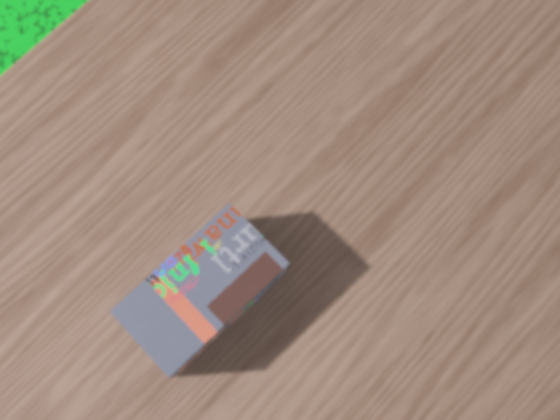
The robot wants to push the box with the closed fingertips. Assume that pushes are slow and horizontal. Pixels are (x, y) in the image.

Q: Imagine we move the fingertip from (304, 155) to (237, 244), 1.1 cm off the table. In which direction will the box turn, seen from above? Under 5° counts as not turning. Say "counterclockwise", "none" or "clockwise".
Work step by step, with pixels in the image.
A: In the image, it goes mostly down.
The center of mass is at (201, 291).
The push's line passes through the center of mass.
Pushing down, through the center of mass, slides it with almost no turn.
Answer: none
